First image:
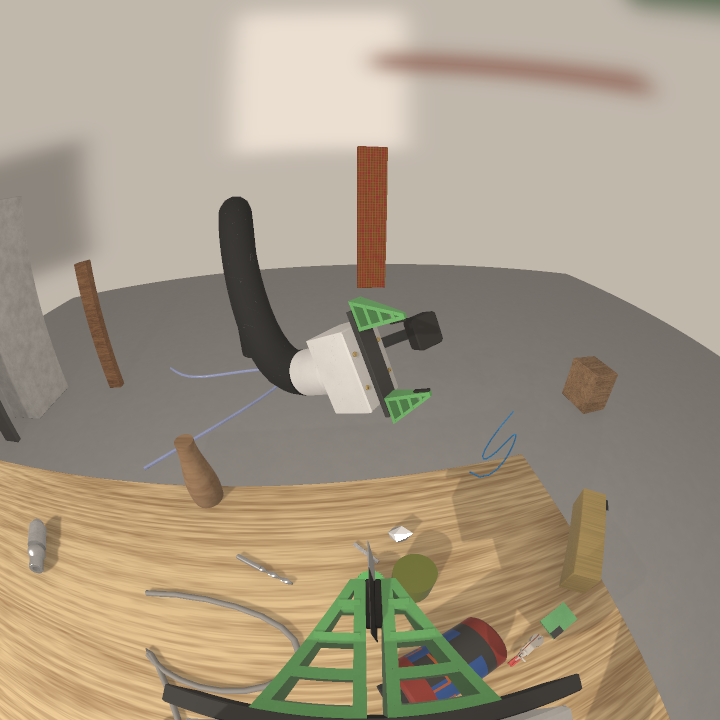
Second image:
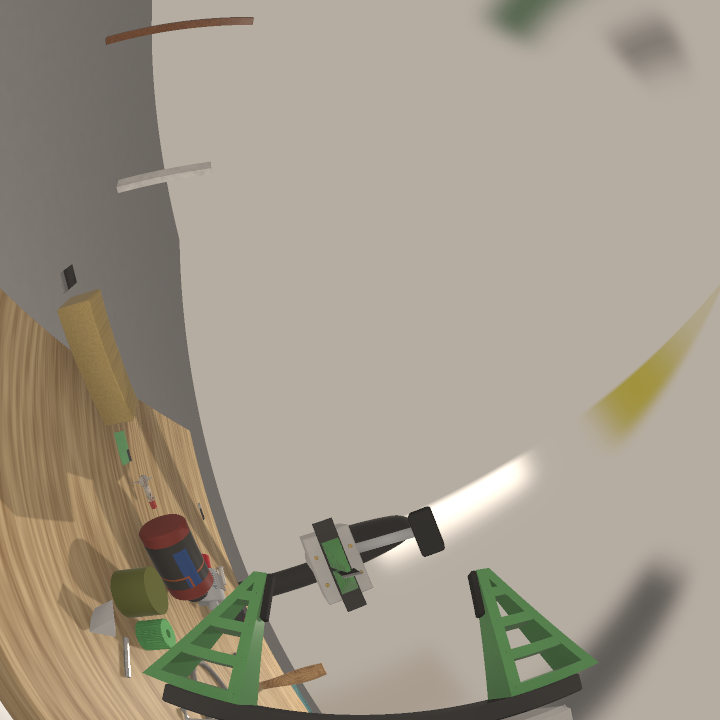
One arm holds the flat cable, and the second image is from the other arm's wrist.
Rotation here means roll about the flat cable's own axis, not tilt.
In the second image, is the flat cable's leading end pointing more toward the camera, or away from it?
Toward
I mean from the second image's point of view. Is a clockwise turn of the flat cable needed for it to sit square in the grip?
No
